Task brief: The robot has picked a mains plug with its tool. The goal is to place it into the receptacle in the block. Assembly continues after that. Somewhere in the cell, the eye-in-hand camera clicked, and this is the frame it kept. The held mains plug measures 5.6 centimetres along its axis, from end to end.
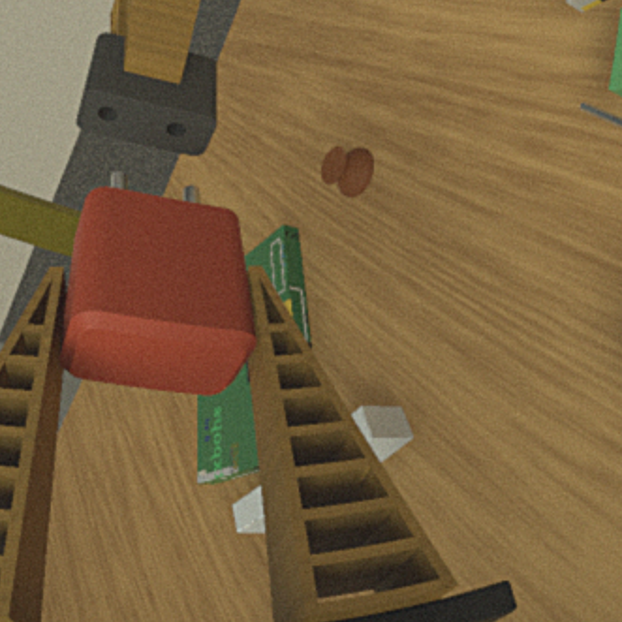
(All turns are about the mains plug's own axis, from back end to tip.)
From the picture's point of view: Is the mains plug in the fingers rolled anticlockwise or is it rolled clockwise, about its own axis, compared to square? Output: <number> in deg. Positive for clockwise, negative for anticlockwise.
15
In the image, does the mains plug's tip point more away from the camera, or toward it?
away
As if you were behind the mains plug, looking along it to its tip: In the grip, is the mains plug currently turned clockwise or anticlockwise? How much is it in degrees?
clockwise, 15°
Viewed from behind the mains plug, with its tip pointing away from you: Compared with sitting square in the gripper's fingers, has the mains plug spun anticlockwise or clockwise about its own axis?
clockwise
